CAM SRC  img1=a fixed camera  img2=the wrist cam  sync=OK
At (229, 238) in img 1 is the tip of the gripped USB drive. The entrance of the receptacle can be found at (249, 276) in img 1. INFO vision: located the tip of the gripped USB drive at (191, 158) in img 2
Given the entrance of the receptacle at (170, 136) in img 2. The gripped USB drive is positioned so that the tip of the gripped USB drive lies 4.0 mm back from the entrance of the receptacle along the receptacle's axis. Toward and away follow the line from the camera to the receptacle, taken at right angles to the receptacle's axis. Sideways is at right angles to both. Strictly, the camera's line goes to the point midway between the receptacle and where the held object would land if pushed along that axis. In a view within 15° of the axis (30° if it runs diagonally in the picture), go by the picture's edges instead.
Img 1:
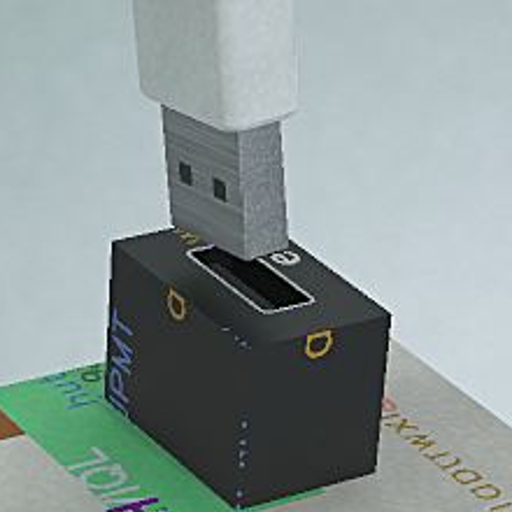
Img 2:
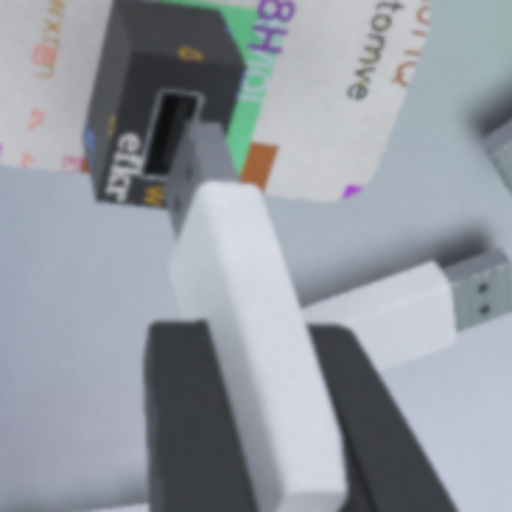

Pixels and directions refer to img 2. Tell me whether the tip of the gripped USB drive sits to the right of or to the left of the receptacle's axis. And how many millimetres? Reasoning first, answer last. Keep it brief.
Leading end at (191, 158), receptacle at (170, 136)
Gap along the axis ≈ 4.0 mm
Pushed straight in, it lands at (185, 141)
Its miss has a component of 13.0 px right
Scale that way ≈ 7.98 px/mm
Offset = 13.0 / 7.98 = 1.6 mm
Answer: right, 1.6 mm
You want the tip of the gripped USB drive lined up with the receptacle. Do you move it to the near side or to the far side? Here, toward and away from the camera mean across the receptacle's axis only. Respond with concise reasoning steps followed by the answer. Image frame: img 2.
Img 2: leading end at (191, 158), receptacle at (170, 136)
Img 1: leading end at (229, 238), receptacle at (249, 276)
Let g be the gap along the axis, d the offset away from img 2's camera, and s the offset to the right in img 2
s ≈ 1.6 mm
In img 2 it looks 3.4 mm out along the axis: 0.55 g + 0.83 d - 0.01 s = 3.4
In img 1 it looks 3.2 mm out along the axis: 0.89 g + 0.2 d - 0.4 s = 3.2
Solving: g = 4.0 mm, d = 1.5 mm
Answer: near side
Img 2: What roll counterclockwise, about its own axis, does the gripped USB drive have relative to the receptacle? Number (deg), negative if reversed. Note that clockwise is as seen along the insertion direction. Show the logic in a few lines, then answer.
Across its leading end, its midline runs from (173, 157) to (208, 159)
Matched to the receptacle, that would run from (173, 156) to (208, 159)
So it's rolled about 1° counterclockwise
Answer: +1
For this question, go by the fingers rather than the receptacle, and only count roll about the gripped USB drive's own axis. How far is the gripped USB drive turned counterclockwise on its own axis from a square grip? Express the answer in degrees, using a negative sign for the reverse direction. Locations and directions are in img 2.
-6
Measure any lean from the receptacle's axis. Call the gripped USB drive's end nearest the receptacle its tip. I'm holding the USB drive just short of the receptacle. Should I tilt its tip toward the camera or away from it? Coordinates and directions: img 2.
Away from the camera.
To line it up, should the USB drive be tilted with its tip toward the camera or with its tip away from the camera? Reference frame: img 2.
Tilt it 9° with its tip away from the camera.
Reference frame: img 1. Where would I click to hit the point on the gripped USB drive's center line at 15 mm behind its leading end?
(216, 69)
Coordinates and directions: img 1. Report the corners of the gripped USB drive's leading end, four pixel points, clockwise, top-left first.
(170, 226), (213, 213), (290, 250), (246, 263)
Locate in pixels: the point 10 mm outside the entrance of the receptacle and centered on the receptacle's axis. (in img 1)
(257, 171)
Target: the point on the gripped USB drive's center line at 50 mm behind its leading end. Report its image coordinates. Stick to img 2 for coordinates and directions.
(290, 507)
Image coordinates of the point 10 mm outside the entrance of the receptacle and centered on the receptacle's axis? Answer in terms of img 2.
(184, 181)
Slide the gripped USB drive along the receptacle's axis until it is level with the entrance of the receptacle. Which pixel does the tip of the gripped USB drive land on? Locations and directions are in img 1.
(226, 279)
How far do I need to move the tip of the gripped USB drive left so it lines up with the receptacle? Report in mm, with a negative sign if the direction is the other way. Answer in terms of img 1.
-2.0
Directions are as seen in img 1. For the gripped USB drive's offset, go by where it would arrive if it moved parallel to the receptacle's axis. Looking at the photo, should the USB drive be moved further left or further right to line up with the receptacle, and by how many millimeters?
Further right, 2.0 mm
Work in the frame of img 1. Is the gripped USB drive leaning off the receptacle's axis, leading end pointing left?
no
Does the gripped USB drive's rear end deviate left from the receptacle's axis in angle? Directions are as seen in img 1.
yes
